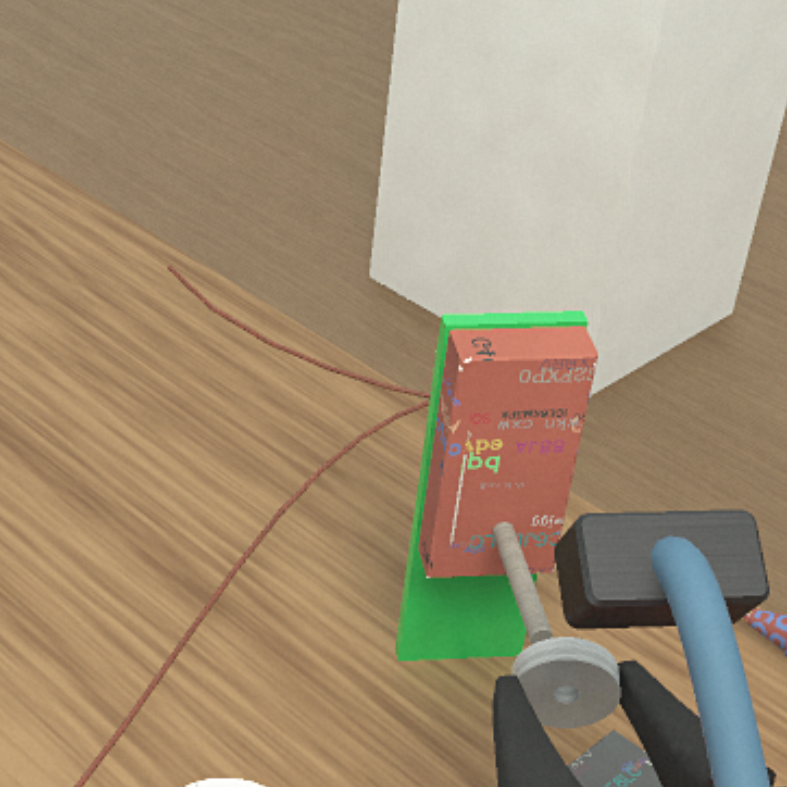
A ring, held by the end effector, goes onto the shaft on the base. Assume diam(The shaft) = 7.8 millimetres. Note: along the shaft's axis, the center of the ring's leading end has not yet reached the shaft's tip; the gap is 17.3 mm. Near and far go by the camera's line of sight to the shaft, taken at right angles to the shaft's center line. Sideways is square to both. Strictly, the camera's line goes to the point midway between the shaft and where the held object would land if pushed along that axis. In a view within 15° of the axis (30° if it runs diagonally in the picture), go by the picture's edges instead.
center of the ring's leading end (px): [565, 671]
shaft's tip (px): [541, 638]
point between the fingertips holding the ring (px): [563, 681]
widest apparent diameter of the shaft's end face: 23 px
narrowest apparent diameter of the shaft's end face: 16 px
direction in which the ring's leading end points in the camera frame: [0.12, -0.68, 0.72]
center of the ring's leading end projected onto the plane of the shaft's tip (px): [551, 635]
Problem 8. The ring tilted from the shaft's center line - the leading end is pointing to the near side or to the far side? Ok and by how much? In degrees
0°
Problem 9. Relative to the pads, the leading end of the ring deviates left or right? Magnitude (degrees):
right, 18°
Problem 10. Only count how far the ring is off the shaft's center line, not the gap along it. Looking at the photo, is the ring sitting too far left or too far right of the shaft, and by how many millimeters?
Too far right, 4 mm
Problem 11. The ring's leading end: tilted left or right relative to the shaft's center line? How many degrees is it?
right, 13°
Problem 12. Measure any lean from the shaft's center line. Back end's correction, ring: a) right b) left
a
